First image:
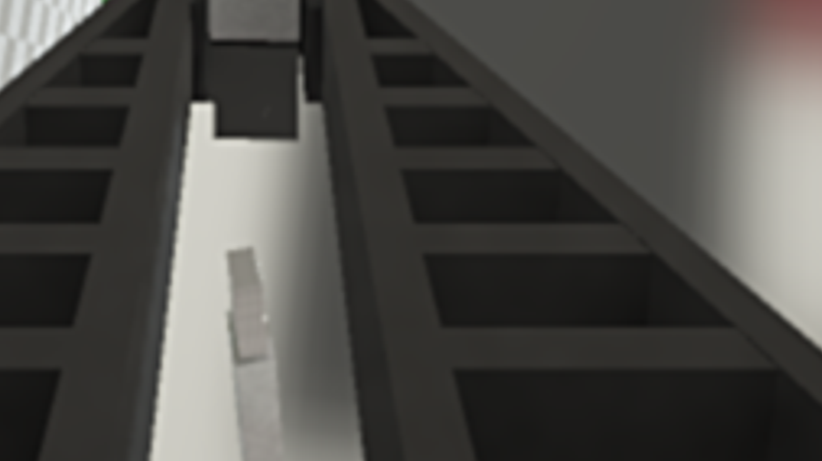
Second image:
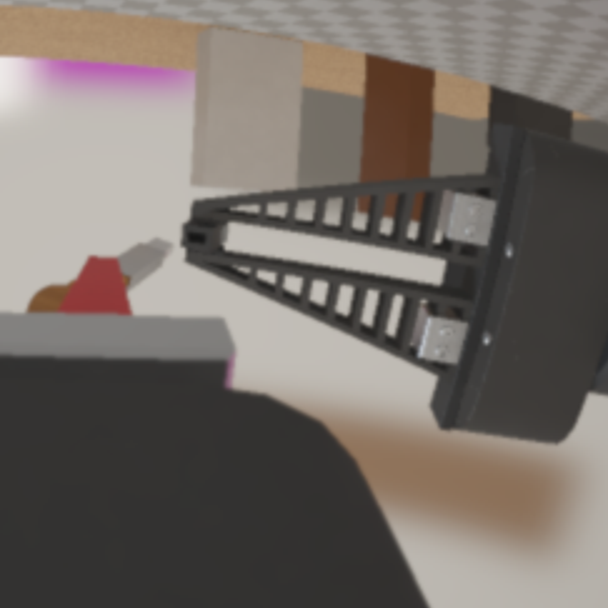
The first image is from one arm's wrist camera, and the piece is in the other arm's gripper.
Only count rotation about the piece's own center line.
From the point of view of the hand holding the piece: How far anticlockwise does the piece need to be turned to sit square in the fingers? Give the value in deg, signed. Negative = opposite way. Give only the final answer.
+12
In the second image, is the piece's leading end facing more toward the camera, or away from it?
Away
